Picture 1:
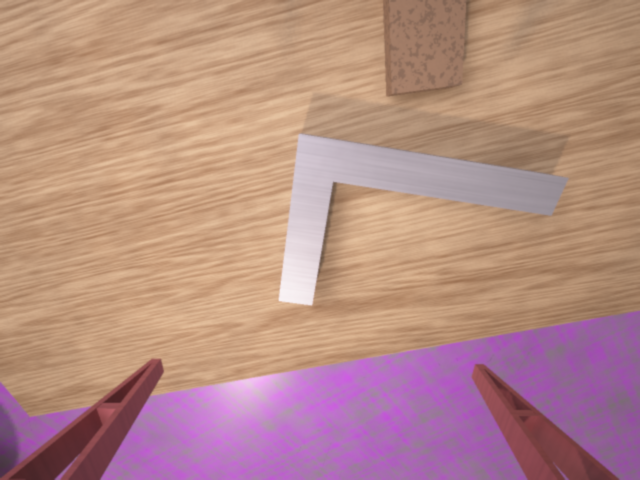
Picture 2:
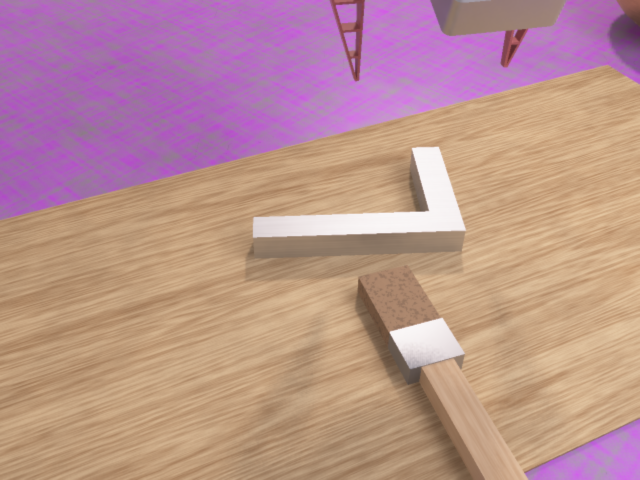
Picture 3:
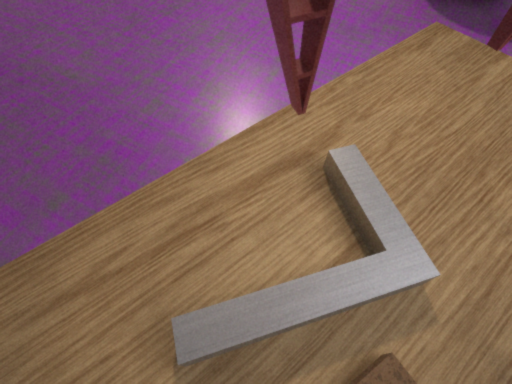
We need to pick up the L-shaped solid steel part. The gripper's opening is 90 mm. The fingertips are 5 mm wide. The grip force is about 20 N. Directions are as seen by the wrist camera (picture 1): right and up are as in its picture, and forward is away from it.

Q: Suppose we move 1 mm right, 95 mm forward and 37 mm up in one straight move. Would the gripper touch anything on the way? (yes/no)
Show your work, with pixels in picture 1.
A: Path of the gripper's tip: [317, 367] to [320, 240]
Height above the table: 91 mm to -10 mm
After 93 mm, a finger hits the table at [401, 243].
Answer: yes

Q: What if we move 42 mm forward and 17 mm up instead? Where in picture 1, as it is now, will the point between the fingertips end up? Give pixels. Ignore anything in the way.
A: [318, 287]

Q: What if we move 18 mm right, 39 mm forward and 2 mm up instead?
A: [361, 323]
